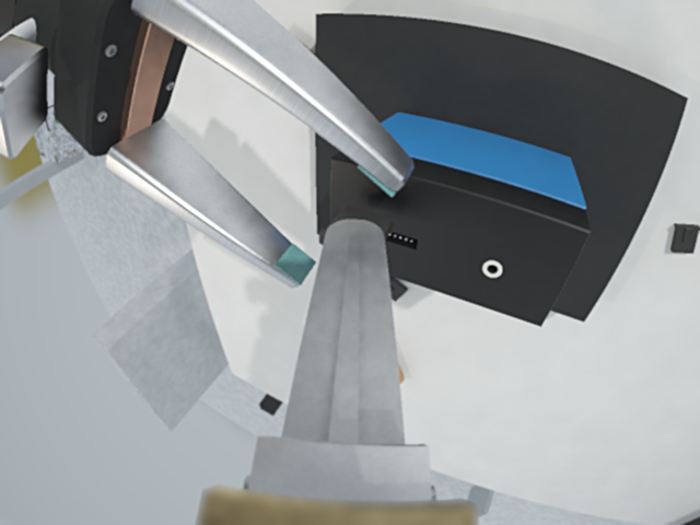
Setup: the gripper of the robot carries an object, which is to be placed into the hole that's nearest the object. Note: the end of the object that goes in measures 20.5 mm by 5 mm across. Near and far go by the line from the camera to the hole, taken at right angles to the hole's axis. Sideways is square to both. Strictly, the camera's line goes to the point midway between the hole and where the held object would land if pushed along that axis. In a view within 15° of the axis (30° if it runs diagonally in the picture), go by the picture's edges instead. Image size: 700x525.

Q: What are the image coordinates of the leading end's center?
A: (369, 217)
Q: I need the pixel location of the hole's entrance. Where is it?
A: (393, 237)
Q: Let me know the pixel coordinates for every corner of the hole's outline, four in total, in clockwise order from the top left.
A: (371, 225), (418, 239), (416, 250), (370, 236)
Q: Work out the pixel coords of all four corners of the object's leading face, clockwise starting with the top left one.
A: (346, 205), (394, 218), (393, 229), (346, 216)
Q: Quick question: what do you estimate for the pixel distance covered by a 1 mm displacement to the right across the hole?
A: 2.4
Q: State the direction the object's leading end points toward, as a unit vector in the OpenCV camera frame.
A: [0.42, -0.57, 0.71]
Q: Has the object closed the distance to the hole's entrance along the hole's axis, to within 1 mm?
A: No
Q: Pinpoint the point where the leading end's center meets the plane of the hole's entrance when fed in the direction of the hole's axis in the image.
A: (376, 209)
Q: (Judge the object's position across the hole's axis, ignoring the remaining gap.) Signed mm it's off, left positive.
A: 13.1 mm
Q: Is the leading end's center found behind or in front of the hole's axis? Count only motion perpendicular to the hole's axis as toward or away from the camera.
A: In front
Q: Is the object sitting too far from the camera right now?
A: No
